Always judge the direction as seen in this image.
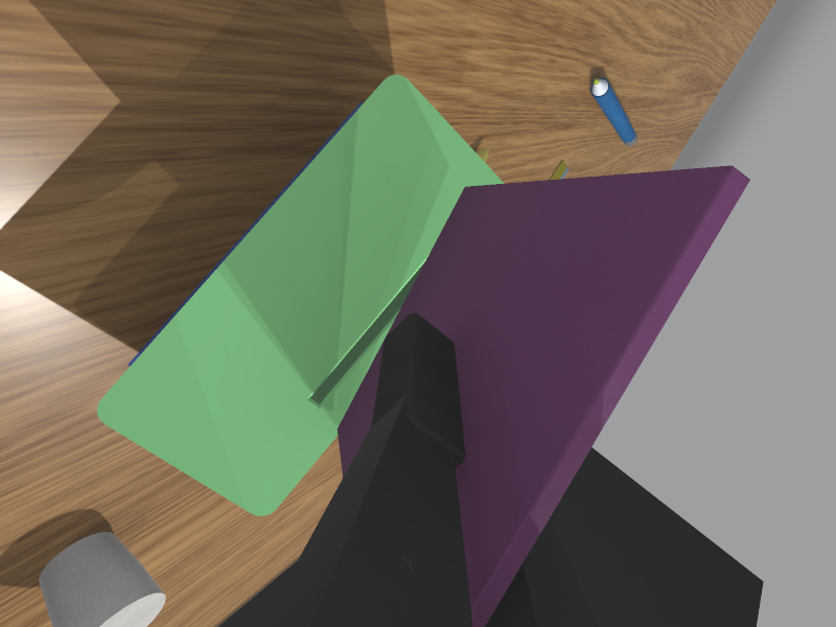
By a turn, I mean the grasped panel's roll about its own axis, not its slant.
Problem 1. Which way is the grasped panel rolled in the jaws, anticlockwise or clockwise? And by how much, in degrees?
anticlockwise, 12 deg
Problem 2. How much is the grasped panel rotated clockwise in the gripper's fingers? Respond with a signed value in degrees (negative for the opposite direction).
-12
